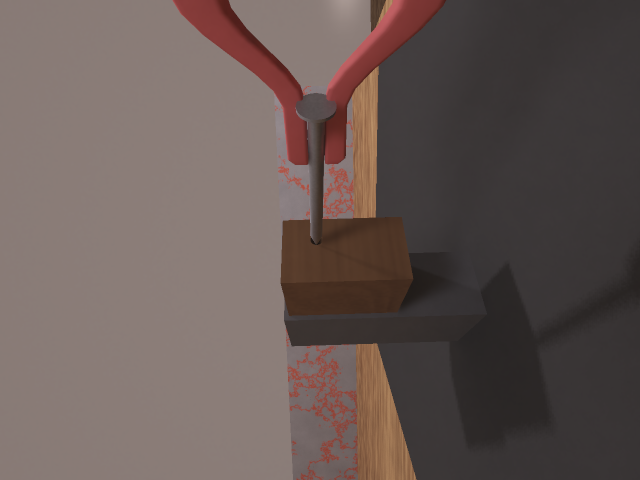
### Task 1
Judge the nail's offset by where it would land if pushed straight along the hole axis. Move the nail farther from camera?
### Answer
Yes
